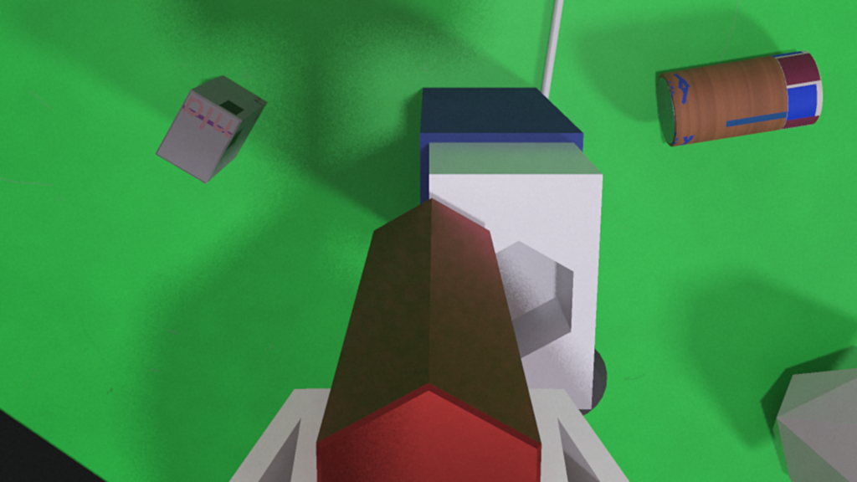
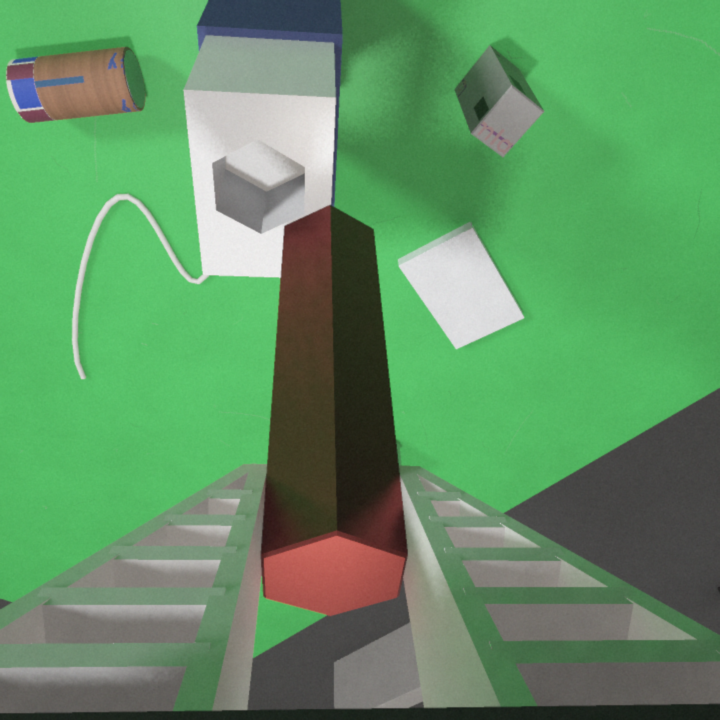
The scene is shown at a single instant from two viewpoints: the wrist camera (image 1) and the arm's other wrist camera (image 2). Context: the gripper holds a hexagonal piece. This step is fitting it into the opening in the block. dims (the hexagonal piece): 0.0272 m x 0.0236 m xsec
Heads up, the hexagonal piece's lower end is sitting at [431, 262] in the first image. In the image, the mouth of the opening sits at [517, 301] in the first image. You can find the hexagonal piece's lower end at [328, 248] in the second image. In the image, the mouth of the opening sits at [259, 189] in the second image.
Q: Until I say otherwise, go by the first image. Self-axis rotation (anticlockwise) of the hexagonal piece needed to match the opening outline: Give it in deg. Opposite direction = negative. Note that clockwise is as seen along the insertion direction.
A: 0
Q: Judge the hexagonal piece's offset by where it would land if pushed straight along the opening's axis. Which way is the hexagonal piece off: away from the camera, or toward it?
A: toward
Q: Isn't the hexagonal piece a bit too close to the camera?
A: Yes
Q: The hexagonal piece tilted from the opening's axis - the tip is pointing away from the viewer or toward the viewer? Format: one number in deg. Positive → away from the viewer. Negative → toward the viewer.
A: 1
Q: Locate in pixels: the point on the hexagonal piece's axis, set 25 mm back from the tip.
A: [431, 299]
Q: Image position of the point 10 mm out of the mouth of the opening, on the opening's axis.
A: [521, 317]
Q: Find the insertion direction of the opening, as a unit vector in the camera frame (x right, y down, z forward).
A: [0.00, -0.26, 0.97]
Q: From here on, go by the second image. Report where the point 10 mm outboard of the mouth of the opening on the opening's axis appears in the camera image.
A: [256, 208]
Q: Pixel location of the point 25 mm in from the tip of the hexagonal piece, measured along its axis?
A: [329, 306]
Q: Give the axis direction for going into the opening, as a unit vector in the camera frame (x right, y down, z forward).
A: [-0.04, -0.67, 0.74]
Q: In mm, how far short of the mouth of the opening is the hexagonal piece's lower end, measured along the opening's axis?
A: 9.1 mm
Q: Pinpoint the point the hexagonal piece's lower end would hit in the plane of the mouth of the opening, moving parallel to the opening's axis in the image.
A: [328, 230]
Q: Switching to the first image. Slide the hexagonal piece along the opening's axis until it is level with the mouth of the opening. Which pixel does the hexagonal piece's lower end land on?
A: [431, 250]
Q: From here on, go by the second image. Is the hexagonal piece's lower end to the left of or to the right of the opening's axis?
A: Right
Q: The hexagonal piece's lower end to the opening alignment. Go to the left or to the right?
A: Left
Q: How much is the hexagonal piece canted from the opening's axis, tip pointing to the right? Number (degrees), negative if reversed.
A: 0
